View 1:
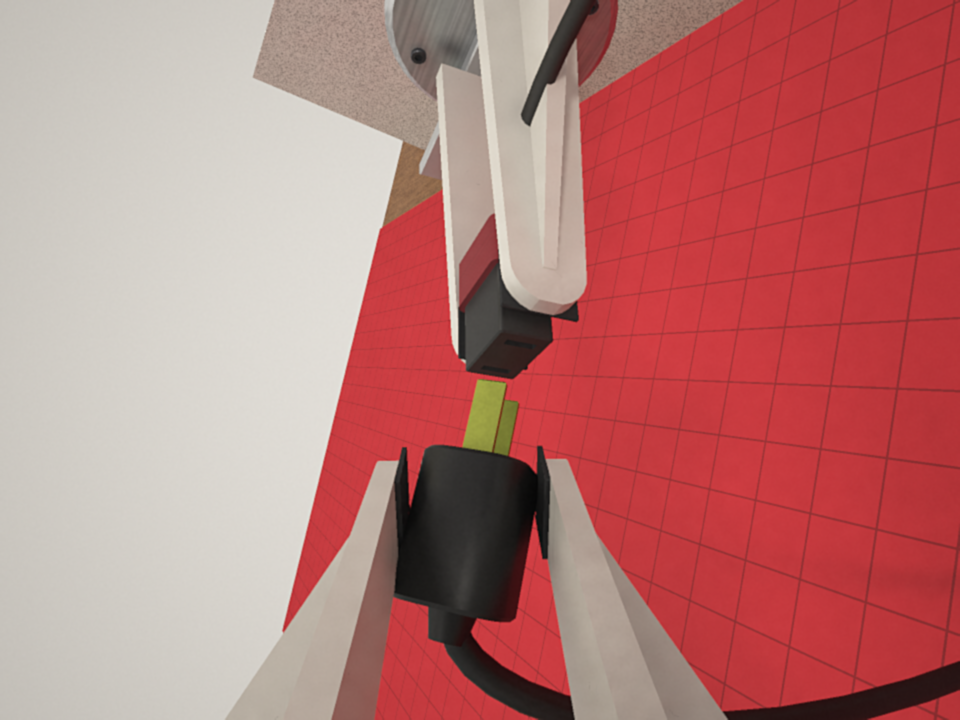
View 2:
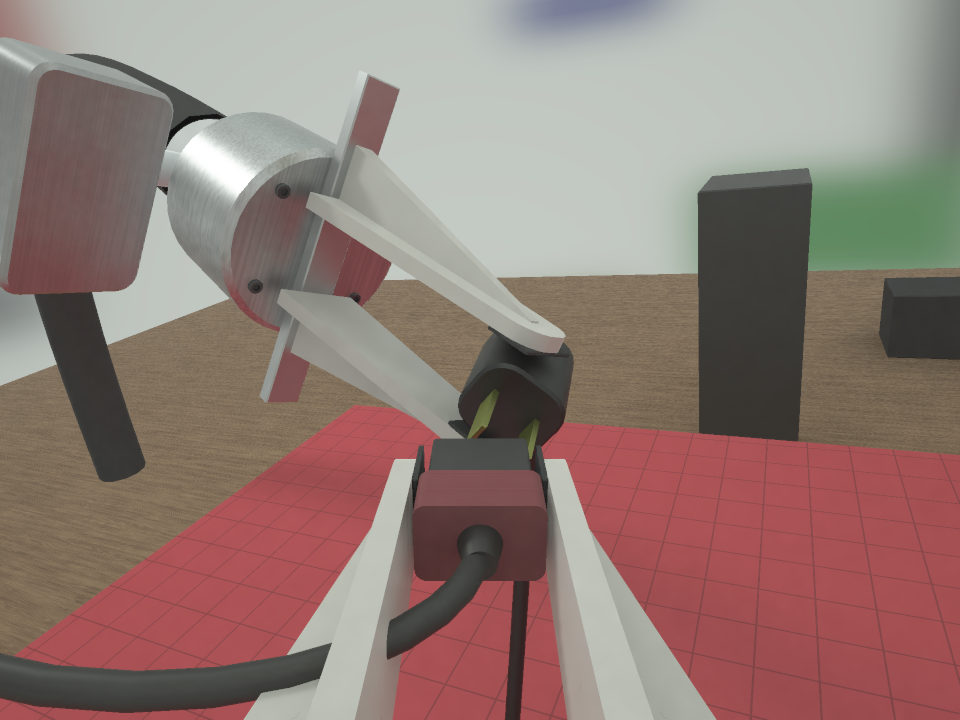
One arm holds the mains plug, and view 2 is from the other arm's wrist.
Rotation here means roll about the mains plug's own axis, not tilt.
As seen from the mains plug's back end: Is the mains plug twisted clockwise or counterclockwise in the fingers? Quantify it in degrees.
Counterclockwise, 16°

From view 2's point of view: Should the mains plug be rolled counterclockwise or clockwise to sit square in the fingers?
Counterclockwise

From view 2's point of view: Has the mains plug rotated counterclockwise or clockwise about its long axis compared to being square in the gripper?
Clockwise

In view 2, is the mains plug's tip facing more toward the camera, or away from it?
Toward
